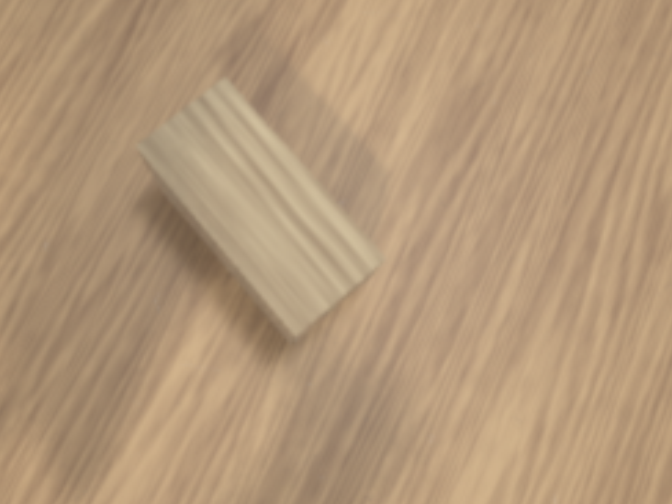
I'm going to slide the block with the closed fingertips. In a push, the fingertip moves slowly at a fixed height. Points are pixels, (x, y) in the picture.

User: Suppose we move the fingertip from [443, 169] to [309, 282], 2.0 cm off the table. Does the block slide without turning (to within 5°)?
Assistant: No
